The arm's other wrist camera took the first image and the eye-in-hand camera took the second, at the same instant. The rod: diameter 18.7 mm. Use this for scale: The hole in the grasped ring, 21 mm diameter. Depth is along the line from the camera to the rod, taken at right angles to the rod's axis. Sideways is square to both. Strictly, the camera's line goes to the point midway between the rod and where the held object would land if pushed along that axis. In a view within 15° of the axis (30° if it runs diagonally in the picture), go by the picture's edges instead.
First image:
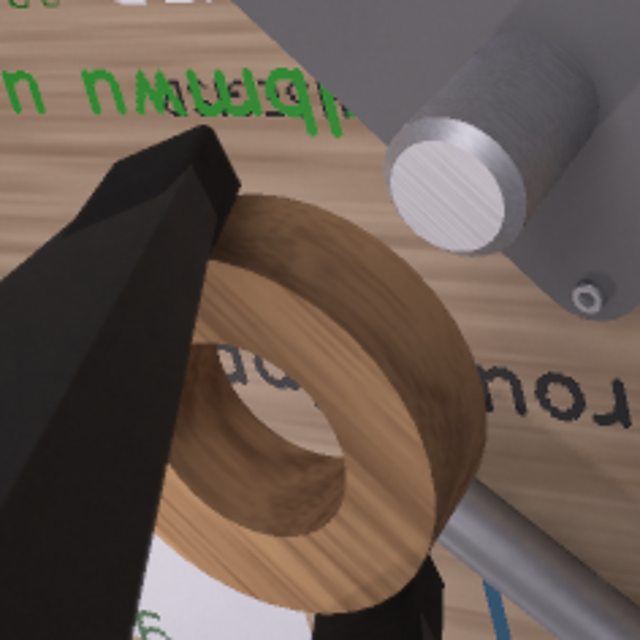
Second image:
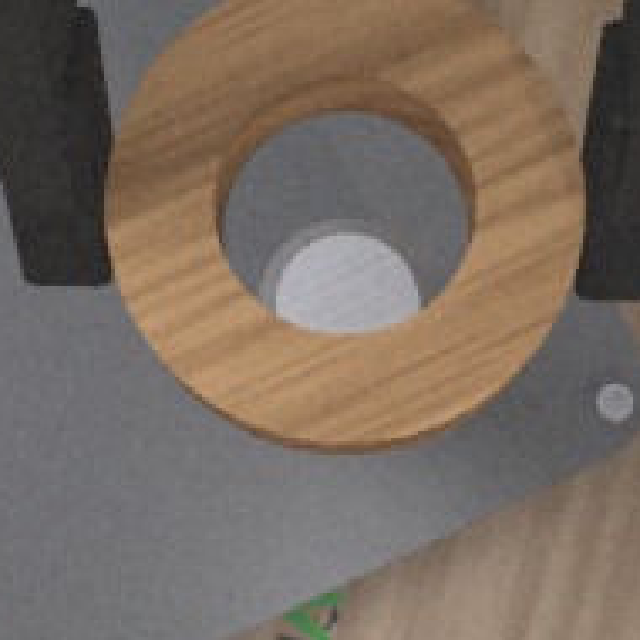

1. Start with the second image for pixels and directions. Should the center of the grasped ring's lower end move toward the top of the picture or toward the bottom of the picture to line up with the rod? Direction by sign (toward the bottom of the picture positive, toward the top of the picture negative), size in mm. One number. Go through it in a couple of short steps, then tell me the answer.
Leading end at (345, 232), rod at (347, 304)
Gap along the axis ≈ 33.4 mm
Pushed straight on, it lands at (347, 295)
Its miss has a component of 8.4 px toward the top of the picture
Scale that way ≈ 9.68 px/mm
Offset = 8.4 / 9.68 = 0.9 mm
Answer: +0.9

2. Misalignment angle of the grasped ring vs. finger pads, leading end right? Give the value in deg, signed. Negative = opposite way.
0
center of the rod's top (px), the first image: (446, 196)
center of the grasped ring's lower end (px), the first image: (307, 366)
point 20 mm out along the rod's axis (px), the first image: (365, 291)
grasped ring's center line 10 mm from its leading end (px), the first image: (252, 432)
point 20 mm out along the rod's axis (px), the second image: (346, 269)
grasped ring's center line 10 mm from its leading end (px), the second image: (345, 207)
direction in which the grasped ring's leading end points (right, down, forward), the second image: [0.00, 0.08, 1.00]
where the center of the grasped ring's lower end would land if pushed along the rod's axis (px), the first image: (452, 195)
